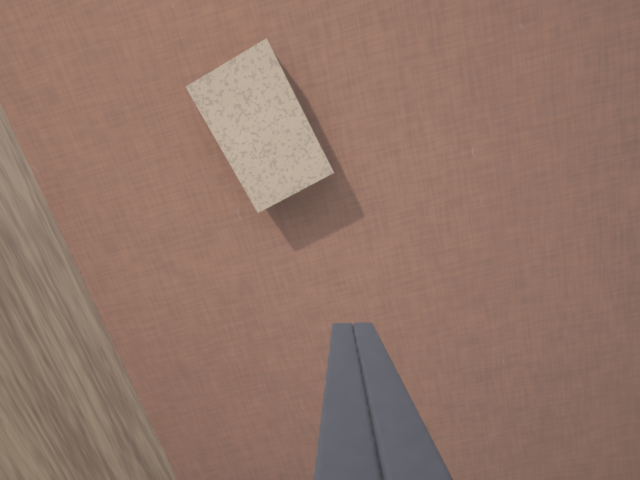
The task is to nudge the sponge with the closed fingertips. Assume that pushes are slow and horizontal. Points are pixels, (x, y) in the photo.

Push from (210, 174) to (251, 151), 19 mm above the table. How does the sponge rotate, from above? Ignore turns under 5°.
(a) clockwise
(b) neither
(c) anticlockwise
c
